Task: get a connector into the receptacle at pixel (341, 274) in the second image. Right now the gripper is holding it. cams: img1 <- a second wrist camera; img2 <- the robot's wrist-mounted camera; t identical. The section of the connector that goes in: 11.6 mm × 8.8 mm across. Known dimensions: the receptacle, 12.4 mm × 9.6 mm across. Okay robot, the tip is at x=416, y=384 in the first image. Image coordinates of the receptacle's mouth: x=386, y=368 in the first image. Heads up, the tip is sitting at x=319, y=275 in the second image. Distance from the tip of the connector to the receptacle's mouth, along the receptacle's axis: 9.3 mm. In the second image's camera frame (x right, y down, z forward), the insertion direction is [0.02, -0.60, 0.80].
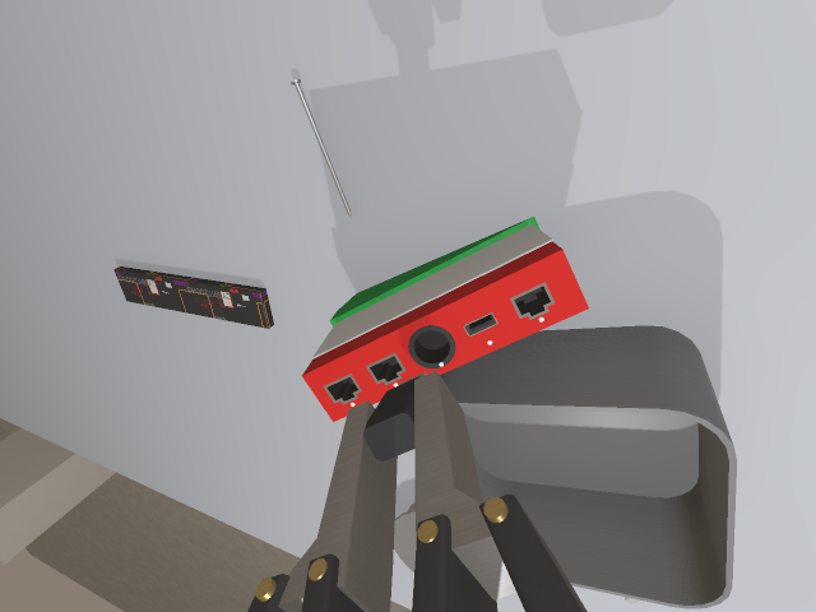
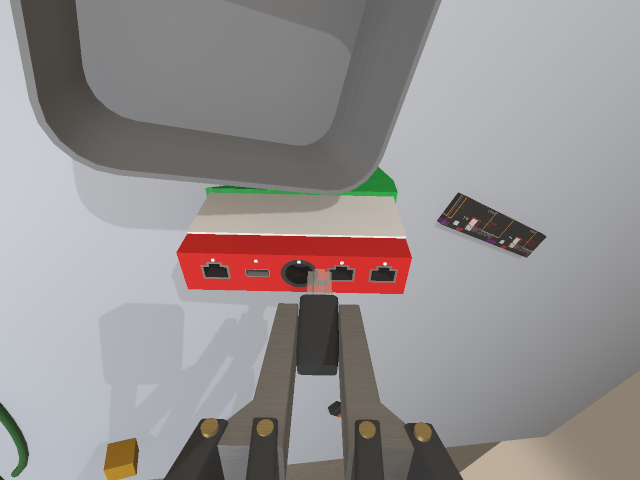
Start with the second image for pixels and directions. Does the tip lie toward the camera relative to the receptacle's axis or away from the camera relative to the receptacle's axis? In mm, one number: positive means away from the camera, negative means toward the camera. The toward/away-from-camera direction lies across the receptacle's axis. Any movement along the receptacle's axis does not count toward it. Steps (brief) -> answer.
The second image: tip at x=319, y=275, receptacle at x=341, y=274
The first image: tip at x=416, y=384, receptacle at x=386, y=368
Let g be the gap along the axis, d the offset away from the second image's camera, and s the offset to the right in the second image
s ≈ -10.9 mm
In the second image it looks -0.4 mm out along the axis: 0.68 g + 0.73 d + 0.03 s = -0.4
In the first image it looks 2.6 mm out along the axis: 0.48 g - 0.59 d + 0.64 s = 2.6
Solving: g = 9.2 mm, d = -8.7 mm
Answer: -8.7
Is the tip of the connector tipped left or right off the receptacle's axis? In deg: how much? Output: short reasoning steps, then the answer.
Tip at x=319, y=275
30 mm back along its center line: x=318, y=331
If it were straight, that would be at x=318, y=323
The difference has a component of 0.9 px left
At about 2.32 px/mm, that's 0.9 / 2.32 = 0.4 mm
Its rear end leans asin(0.4 / 30) = 1° that way, so its tip points right
Answer: right, 1 degree
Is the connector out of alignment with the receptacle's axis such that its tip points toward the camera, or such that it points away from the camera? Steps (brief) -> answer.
If it were straight, the connector would be seen about 43° from end-on
It's seen about 54° from end-on
Its rear end leans 54 - 43 = 11° away from the camera, so its tip points toward the camera
Answer: toward
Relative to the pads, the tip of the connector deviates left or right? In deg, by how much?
0 degrees
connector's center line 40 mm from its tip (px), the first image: x=397, y=427
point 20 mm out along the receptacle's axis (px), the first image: x=378, y=393
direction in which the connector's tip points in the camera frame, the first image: [0.18, -0.16, 0.97]
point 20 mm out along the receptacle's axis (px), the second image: x=342, y=303
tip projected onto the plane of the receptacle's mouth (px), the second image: x=320, y=262
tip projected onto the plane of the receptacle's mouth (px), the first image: x=418, y=373
